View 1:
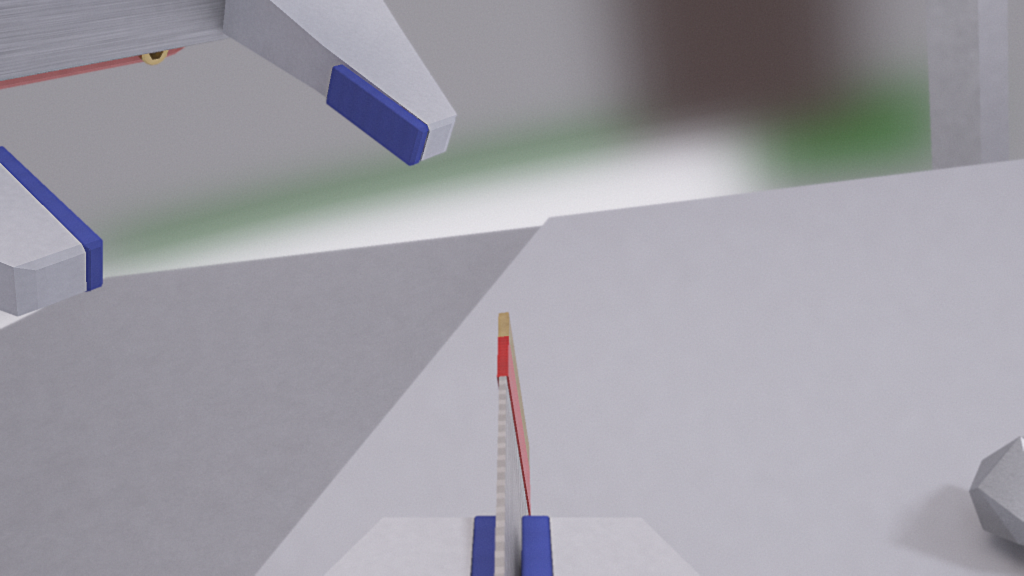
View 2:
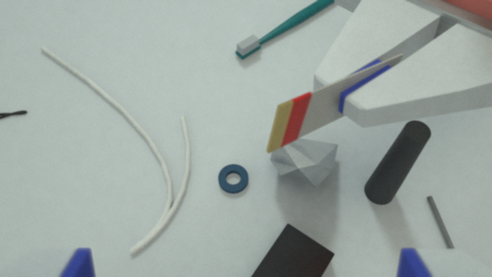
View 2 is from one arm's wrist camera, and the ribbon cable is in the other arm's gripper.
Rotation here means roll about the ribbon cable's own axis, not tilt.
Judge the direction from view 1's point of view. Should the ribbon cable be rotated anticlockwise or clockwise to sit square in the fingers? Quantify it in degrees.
Clockwise, 7°
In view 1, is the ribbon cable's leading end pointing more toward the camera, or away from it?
Away
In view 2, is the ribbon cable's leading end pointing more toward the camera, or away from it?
Toward
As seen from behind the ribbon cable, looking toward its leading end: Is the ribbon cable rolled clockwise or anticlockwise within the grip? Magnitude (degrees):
Anticlockwise, 7°
